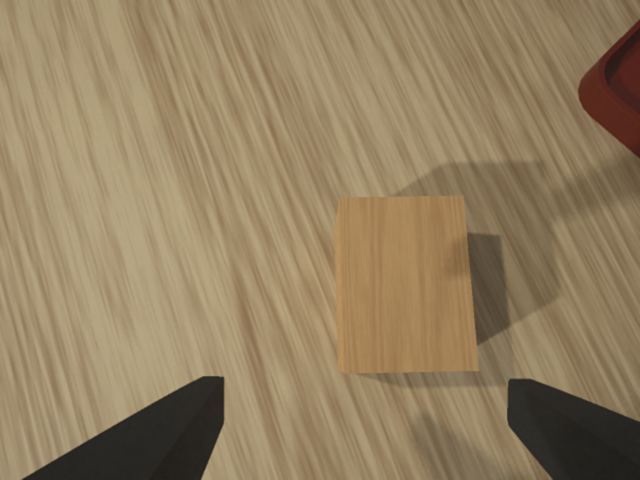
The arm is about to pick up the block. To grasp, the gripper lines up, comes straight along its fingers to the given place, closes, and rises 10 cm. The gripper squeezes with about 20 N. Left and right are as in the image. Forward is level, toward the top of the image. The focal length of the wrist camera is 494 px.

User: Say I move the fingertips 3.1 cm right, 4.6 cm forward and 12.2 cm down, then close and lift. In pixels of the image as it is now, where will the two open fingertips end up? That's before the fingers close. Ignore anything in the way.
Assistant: (324, 291) and (471, 292)

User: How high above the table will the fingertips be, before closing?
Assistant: 3.3 cm

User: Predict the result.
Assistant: It's held firmly, and lifts cleanly.
